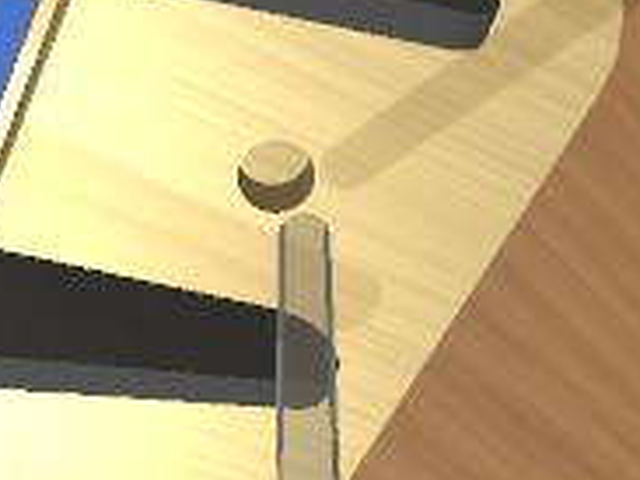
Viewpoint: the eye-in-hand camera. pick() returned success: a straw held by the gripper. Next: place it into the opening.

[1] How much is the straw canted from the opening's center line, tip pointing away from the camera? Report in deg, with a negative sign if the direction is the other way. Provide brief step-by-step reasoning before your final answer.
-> If it were straight, the straw would be seen about 30° from end-on
It's seen about 27° from end-on
Its rear end leans 30 - 27 = 3° closer to the camera, so its tip points farther from the camera
Answer: 3
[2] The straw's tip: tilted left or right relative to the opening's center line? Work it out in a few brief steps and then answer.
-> Tip at (304, 237)
30 mm back along its center line: (306, 374)
If it were straight, that would be at (322, 383)
The difference has a component of 14.6 px left
At about 9.61 px/mm, that's 14.6 / 9.61 = 1.5 mm
Its rear end leans asin(1.5 / 30) = 3° that way, so its tip points right
Answer: right
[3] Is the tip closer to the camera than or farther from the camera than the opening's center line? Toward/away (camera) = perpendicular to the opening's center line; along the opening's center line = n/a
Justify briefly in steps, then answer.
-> Tip at (304, 237), opening at (276, 177)
Gap along the axis ≈ 10.4 mm
Pushed straight in, it lands at (298, 193)
Its miss has a component of 19.0 px farther from the camera
Scale that way ≈ 7.62 px/mm
Offset = 19.0 / 7.62 = 2.5 mm
Answer: farther
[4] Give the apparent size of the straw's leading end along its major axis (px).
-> 52 px
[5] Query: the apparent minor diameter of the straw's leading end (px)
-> 48 px
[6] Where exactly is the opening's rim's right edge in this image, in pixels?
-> (315, 172)
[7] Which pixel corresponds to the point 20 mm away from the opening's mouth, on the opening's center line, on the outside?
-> (285, 262)
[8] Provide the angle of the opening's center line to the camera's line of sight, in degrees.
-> 27°
